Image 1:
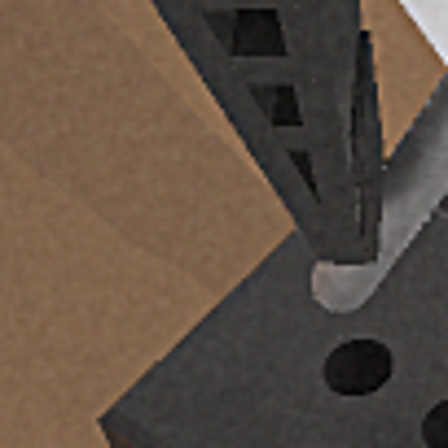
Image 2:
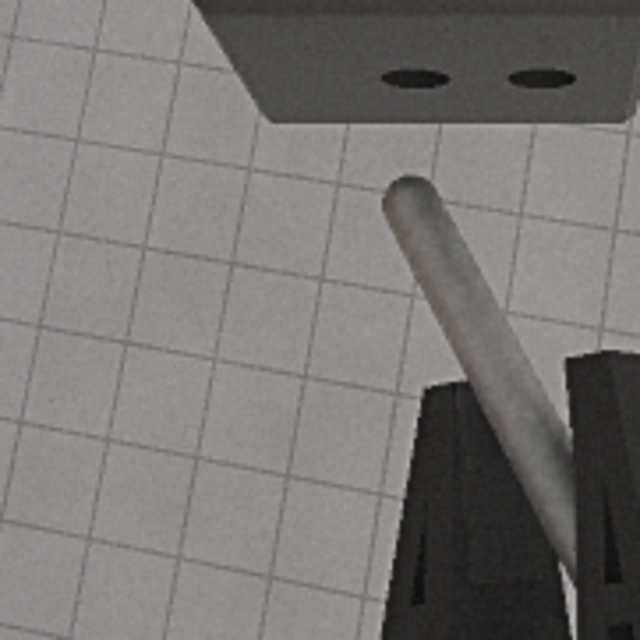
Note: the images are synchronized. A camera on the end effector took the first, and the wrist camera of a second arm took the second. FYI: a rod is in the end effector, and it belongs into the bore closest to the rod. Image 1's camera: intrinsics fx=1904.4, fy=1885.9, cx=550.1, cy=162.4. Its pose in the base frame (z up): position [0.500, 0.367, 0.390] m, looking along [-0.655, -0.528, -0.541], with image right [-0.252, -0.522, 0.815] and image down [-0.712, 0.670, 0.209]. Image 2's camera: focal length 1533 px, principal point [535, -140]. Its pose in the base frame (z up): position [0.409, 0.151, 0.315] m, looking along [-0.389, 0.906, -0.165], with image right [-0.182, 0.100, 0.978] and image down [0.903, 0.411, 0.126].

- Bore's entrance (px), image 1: [358, 367]
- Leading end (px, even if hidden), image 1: [333, 294]
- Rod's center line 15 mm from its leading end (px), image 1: [385, 220]
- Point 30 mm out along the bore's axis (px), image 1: [295, 159]
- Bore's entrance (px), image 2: [415, 79]
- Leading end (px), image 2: [398, 180]
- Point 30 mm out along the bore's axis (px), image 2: [404, 405]
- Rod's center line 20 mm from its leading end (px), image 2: [497, 369]
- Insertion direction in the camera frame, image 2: [0.00, -0.91, 0.41]
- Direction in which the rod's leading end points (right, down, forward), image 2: [-0.48, -0.72, 0.50]
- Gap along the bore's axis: 10 mm
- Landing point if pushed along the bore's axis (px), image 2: [402, 77]
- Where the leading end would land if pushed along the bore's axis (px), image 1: [352, 358]

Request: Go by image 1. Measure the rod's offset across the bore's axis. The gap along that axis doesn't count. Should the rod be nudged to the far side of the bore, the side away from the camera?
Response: No

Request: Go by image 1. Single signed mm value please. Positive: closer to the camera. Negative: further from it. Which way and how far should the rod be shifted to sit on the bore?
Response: 1

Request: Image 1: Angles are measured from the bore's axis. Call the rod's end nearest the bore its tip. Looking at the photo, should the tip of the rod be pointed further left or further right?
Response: It should be pointed further right.

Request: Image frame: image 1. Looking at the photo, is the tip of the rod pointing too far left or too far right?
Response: It's pointing too far left.

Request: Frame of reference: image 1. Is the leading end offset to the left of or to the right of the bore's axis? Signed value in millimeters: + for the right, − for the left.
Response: 0

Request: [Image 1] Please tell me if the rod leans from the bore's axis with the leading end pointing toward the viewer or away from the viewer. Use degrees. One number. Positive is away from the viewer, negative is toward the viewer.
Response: 19.2
